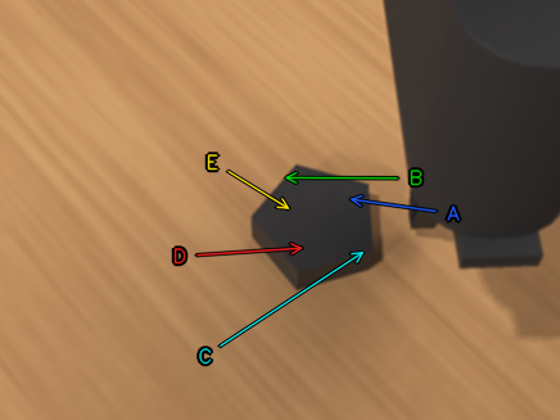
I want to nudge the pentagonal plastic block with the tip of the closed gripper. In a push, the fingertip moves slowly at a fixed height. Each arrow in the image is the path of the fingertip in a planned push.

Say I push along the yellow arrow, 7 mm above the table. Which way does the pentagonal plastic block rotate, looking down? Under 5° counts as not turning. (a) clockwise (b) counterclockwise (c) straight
c

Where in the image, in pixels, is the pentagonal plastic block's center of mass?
(316, 226)

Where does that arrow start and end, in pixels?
From (228, 171) to (288, 208)
